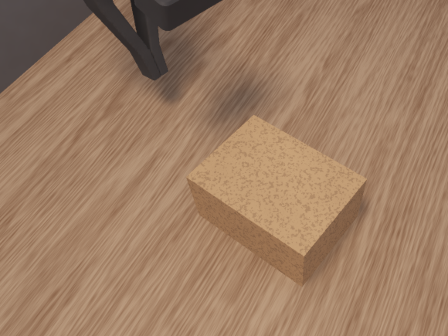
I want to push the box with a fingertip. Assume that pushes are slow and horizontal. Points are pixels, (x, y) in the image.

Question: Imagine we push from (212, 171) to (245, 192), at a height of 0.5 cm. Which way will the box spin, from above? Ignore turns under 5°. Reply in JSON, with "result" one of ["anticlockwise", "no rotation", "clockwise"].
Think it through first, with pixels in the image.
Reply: In the image, it goes mostly right.
The center of mass is at (277, 198). Projected to the push's height, it's at (277, 213).
The push's line passes through the center of mass.
Pushing right, through the center of mass, slides it with almost no turn.
Answer: {"result": "no rotation"}
